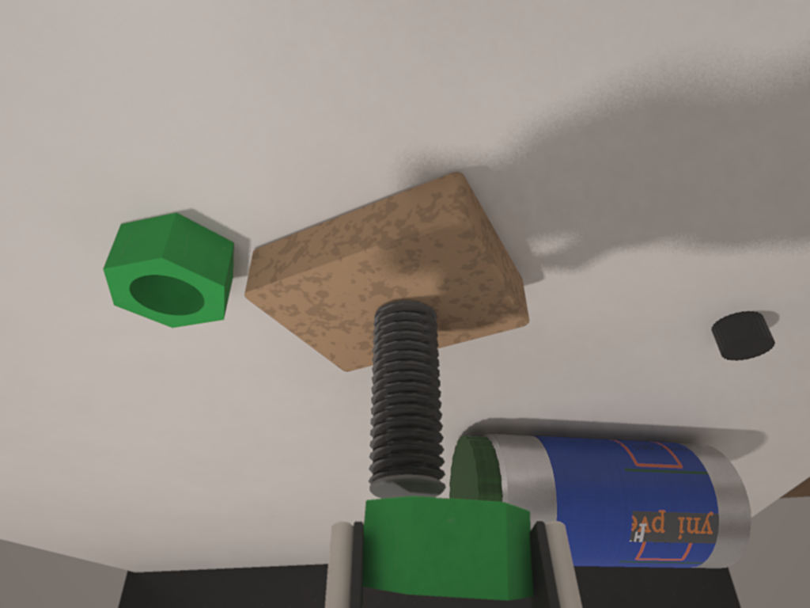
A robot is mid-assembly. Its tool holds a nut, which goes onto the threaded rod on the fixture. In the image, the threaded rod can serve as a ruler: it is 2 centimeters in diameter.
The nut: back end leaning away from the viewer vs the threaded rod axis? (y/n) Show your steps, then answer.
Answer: If it were straight, the nut would be seen about 76° from end-on
It's seen about 85° from end-on
Its back end leans 85 - 76 = 9° away from the viewer, so its leading end points toward the viewer
Final answer: Yes

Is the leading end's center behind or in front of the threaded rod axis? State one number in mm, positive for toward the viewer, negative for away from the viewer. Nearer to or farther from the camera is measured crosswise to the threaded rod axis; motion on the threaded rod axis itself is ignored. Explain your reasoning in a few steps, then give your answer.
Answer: Leading end at (448, 505), threaded rod at (407, 491)
Gap along the axis ≈ 6.9 mm
Pushed straight on, it lands at (446, 474)
Its miss has a component of 17.0 px toward the viewer
Scale that way ≈ 1.19 px/mm
Offset = 17.0 / 1.19 = 14.3 mm
Final answer: 14.3

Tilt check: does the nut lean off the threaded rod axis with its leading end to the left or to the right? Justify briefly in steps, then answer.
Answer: Leading end at (448, 505)
10 mm back along its center line: (447, 554)
If it were straight, that would be at (450, 553)
The difference has a component of 3.4 px to the left
At about 4.67 px/mm, that's 3.4 / 4.67 = 0.7 mm
Its back end leans asin(0.7 / 10) = 4° that way, so its leading end points to the right
Final answer: Right
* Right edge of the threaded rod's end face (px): (442, 491)
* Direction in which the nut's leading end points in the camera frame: [0.06, -0.90, 0.43]
